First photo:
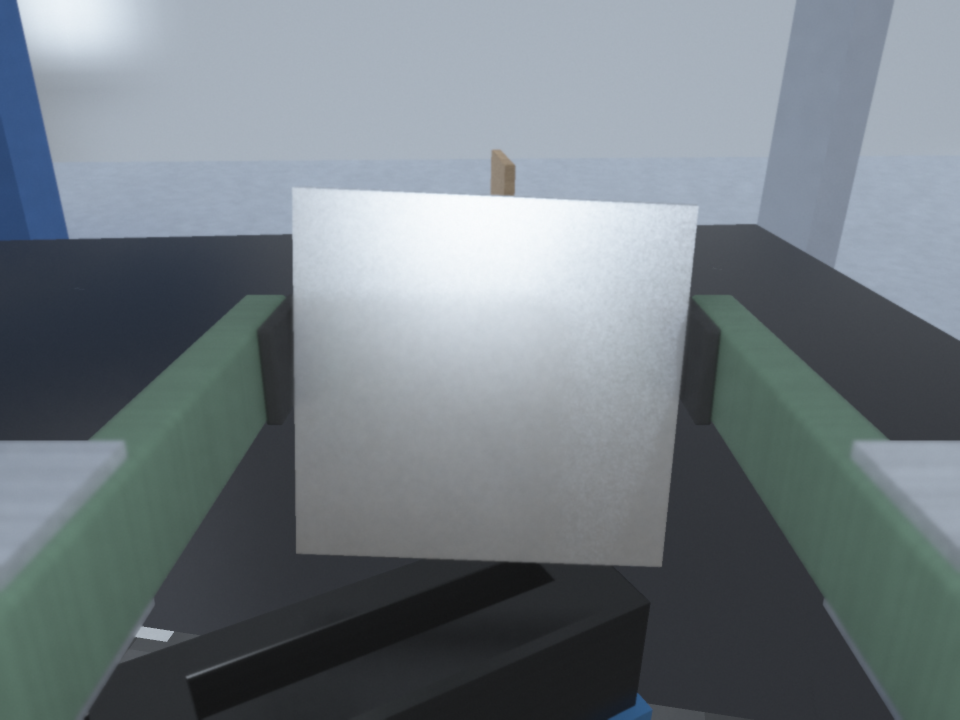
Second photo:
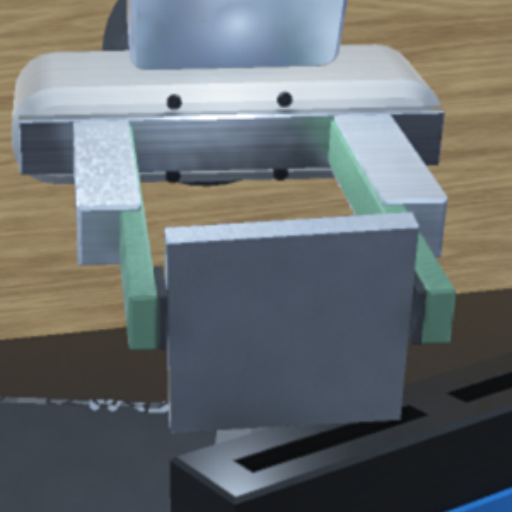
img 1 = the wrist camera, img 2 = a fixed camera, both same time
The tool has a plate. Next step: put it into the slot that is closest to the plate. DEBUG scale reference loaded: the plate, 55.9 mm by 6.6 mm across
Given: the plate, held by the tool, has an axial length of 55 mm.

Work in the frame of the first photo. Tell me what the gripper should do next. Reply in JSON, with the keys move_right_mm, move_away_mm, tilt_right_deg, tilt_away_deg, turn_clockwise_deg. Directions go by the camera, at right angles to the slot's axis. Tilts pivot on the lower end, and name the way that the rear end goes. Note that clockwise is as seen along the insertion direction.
{"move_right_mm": -14.5, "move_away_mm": -5.6, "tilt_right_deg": -2, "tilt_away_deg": -13, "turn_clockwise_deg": -29}
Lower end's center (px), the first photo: (479,551)
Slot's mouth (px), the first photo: (386,624)
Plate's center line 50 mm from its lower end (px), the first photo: (494,229)
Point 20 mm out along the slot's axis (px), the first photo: (381,518)
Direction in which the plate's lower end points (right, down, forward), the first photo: [-0.04, 0.98, 0.22]
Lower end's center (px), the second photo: (283,418)
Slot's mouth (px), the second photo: (334,436)
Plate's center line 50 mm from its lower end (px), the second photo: (289,245)
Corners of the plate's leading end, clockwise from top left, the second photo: (168,417), (394,403), (400,420), (170,433)
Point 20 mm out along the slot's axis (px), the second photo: (336,364)
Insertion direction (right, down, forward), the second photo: [0.05, 0.92, 0.38]
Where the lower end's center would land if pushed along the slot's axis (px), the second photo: (282,450)
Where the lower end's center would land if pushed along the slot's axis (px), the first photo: (478,595)
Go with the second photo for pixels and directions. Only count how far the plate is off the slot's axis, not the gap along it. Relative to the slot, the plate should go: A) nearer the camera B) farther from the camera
B
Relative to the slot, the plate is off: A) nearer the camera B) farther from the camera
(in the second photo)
A
